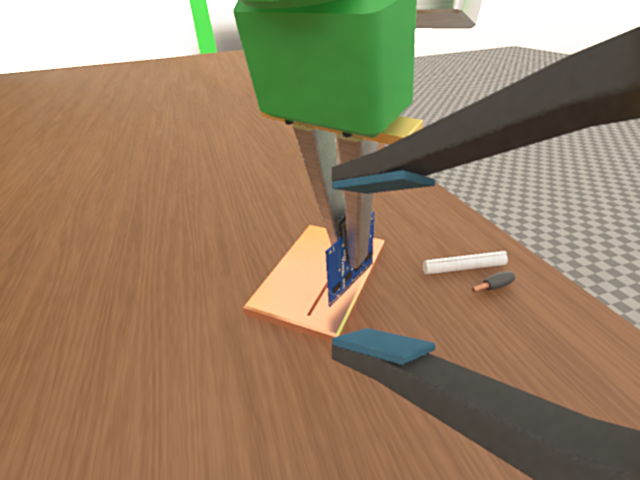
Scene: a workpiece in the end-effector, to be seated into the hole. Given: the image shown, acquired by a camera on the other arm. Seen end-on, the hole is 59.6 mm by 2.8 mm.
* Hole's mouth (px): (324, 287)
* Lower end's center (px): (352, 284)
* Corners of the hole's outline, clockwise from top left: (337, 263), (340, 264), (310, 316), (306, 315)
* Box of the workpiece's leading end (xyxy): [329, 264, 372, 307]
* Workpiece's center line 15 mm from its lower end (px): (352, 267)
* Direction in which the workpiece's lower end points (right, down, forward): [0.06, 0.84, 0.55]
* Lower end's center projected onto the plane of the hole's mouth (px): (352, 290)
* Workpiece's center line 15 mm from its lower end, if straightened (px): (352, 268)
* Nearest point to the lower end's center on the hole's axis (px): (324, 281)
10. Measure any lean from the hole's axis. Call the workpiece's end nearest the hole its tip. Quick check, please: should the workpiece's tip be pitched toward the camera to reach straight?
No
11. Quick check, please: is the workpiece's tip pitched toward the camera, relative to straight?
Yes
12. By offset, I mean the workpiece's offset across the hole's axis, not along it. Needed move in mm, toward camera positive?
-2.6 mm
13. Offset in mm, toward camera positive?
2.6 mm
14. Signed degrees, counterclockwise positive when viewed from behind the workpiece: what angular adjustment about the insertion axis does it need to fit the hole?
+12.9
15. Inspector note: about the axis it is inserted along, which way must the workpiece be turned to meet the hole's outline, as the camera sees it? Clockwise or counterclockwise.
counterclockwise
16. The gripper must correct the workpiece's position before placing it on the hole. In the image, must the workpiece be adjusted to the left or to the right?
To the left
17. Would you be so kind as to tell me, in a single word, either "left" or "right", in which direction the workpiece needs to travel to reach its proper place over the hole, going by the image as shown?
left
